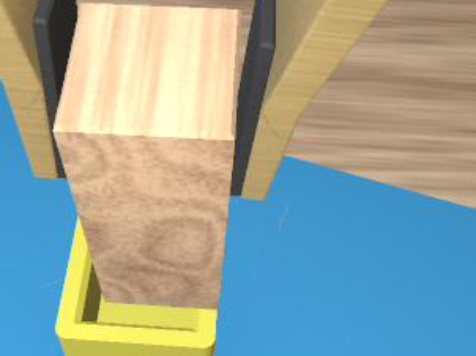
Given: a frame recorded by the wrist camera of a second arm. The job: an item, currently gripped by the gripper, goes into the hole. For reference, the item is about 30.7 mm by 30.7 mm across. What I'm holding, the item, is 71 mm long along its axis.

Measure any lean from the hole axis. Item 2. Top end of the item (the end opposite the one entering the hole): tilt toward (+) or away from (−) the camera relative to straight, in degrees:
5°
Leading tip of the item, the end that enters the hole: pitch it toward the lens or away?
Toward the lens
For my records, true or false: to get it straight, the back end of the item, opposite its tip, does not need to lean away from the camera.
False
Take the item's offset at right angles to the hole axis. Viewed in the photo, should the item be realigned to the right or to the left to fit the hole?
Left
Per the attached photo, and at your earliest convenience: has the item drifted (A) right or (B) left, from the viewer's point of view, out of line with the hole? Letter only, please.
A
